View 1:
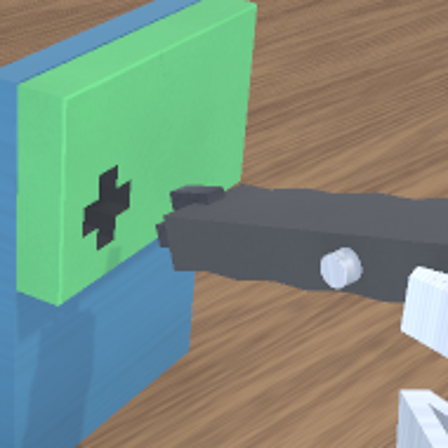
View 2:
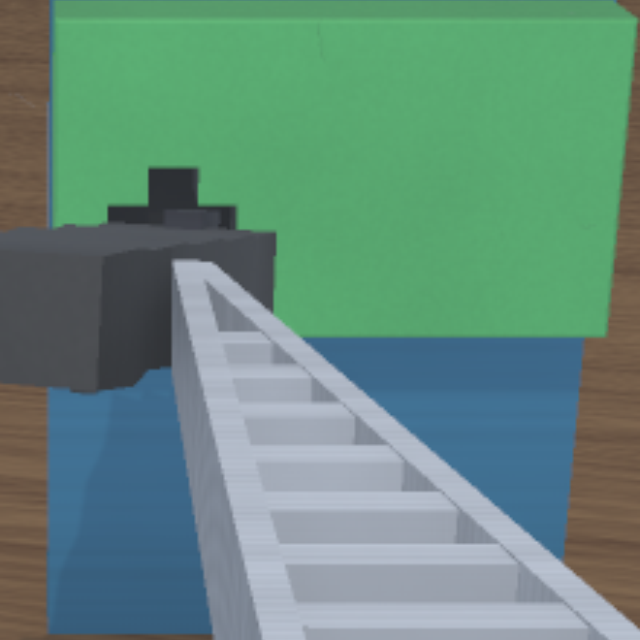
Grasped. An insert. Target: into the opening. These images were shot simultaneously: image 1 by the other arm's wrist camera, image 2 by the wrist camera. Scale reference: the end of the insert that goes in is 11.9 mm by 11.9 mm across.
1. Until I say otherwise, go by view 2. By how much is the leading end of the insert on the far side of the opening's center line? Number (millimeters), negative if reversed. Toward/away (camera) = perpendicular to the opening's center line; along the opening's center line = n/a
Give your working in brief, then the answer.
View 2: tip at (199, 270), opening at (172, 228)
View 1: tip at (184, 224), opening at (107, 208)
Let g be the gap along the axis, d the offset away from view 2's camera, and s the offset to the right in view 2
s ≈ 1.7 mm
In view 2 it looks 4.6 mm out along the axis: 0.36 g + 0.93 d - 0.01 s = 4.6
In view 1 it looks 12.3 mm out along the axis: 0.87 g + 0.34 d + 0.35 s = 12.3
Solving: g = 13.6 mm, d = -0.3 mm
So: -0.3
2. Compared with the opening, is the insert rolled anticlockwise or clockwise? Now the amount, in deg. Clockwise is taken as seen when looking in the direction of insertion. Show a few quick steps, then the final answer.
Across its tip, its midline runs from (197, 328) to (202, 212)
Matched to the opening, that would run from (197, 328) to (202, 212)
So it's rolled about 0°
So: 0°
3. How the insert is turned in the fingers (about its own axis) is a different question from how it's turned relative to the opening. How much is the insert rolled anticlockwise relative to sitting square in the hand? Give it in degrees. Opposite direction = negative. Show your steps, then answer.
Across its tip, its midline runs from (197, 328) to (202, 212)
Square in the fingers, that would run from (199, 329) to (199, 212)
So it's rolled about 3° clockwise
So: -3
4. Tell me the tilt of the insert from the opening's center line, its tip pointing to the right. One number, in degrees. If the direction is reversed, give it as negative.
12
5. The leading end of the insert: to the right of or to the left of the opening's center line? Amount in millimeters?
1.7 mm right
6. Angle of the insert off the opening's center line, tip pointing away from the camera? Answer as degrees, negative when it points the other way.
23
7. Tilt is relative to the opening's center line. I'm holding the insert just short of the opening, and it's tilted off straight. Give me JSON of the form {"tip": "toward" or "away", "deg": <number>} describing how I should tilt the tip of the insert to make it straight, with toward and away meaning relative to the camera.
{"tip": "toward", "deg": 23}
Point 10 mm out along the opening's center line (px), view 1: (159, 225)
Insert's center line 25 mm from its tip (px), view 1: (297, 235)
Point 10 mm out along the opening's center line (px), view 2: (180, 264)
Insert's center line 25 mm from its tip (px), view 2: (141, 282)
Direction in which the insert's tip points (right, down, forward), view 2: [0.29, 0.06, 0.96]
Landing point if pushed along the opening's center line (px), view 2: (187, 221)
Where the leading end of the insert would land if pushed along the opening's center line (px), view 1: (112, 200)
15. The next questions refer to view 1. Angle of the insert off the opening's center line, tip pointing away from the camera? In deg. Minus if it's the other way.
25
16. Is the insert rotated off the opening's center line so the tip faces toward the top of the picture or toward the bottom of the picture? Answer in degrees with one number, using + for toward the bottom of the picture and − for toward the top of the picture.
8
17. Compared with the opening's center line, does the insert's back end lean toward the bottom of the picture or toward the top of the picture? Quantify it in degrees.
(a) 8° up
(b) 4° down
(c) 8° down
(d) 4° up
a
